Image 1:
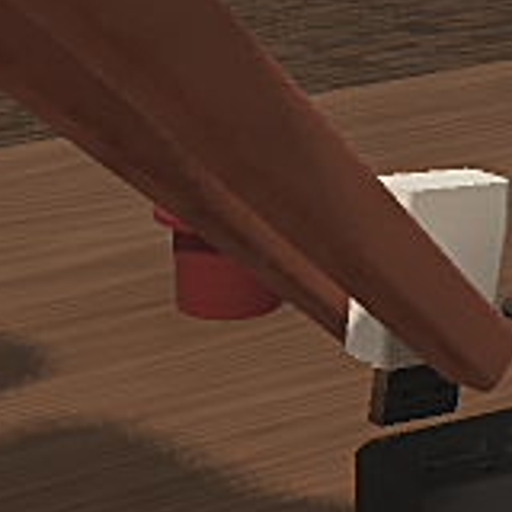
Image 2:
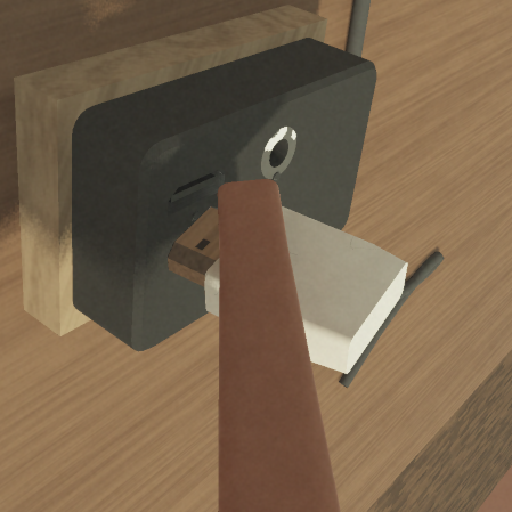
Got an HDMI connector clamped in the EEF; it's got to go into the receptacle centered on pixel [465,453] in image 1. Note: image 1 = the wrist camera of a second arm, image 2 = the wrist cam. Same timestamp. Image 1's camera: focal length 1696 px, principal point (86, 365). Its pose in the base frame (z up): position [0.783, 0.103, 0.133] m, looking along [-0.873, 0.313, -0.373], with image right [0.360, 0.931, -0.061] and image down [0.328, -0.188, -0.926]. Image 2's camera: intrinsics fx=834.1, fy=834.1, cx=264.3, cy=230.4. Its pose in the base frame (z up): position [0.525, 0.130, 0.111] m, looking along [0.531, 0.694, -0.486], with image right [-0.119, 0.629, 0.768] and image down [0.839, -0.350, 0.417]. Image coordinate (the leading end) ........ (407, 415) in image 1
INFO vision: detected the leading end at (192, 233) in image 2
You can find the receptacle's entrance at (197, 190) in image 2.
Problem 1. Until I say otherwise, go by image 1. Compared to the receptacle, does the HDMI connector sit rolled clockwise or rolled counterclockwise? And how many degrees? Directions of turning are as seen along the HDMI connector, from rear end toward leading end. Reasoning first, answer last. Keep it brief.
Across its leading end, its midline runs from (396, 409) to (419, 420)
Matched to the receptacle, that would run from (399, 409) to (416, 420)
So it's rolled about 12° counterclockwise
Final answer: Counterclockwise, 12 deg

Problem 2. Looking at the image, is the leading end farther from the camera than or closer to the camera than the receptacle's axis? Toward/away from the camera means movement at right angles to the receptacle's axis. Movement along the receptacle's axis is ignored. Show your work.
Image 1: leading end at (407, 415), receptacle at (465, 453)
Image 2: leading end at (192, 233), receptacle at (197, 190)
Let g be the gap along the axis, d the offset away from image 1's camera, and s the offset to the right in image 1
s ≈ -8.0 mm
In image 1 it looks 5.0 mm out along the axis: 0.91 g + 0.42 d + 0.01 s = 5.0
In image 2 it looks 6.4 mm across the axis (down is positive): -1.0 d - 0.08 s = 6.4
Solving: g = 8.2 mm, d = -5.8 mm
Final answer: Closer

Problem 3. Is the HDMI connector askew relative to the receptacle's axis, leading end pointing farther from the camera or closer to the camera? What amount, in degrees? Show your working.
If it were straight, the HDMI connector would be seen about 66° from end-on
It's seen about 70° from end-on
Its rear end leans 70 - 66 = 4° farther from the camera, so its leading end points closer to the camera
Final answer: Closer, 4 deg

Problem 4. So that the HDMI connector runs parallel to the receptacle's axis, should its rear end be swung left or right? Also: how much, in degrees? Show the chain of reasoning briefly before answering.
Leading end at (407, 415)
30 mm back along its center line: (437, 202)
If it were straight, that would be at (409, 205)
The difference has a component of 27.5 px right
At about 7.77 px/mm, that's 27.5 / 7.77 = 3.5 mm
Its rear end leans asin(3.5 / 30) = 7° that way, so its leading end points left
Final answer: Left, 7 deg

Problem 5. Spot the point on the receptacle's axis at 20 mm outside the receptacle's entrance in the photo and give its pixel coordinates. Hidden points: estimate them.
(468, 321)

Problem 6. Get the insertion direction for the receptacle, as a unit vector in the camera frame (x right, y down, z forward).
[0.06, 0.93, 0.37]

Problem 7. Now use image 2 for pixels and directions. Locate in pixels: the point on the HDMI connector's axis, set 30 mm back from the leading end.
(358, 308)

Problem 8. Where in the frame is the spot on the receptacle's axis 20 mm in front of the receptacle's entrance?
(287, 239)

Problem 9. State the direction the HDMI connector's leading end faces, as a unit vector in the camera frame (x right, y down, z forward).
[-0.85, -0.37, 0.38]

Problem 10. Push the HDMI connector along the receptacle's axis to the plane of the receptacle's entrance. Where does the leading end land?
(156, 212)

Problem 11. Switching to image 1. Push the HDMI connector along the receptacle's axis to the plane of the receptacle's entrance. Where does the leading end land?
(407, 469)

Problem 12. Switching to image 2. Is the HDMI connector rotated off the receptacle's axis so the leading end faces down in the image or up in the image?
Down

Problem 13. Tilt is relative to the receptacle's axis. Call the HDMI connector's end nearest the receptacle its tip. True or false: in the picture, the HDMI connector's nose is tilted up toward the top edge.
False
